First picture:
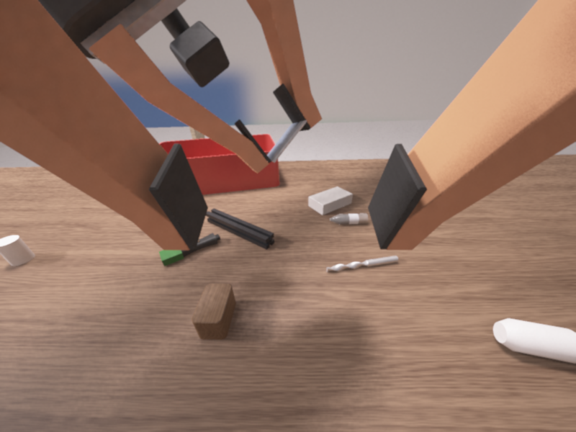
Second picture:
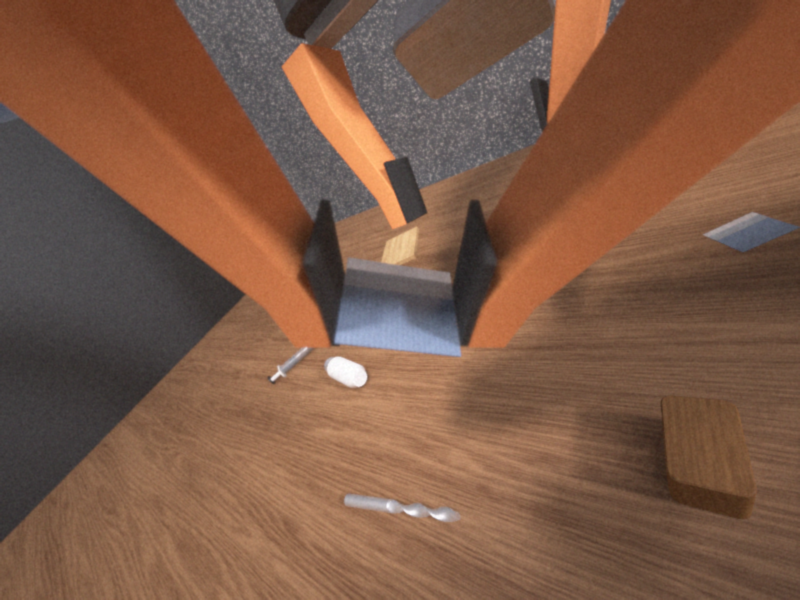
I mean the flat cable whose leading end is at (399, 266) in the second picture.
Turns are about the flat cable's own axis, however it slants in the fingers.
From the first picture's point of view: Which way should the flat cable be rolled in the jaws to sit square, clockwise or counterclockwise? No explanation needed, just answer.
clockwise
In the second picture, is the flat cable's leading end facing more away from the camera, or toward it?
away
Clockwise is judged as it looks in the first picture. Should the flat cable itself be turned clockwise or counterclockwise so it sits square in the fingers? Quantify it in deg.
12° clockwise
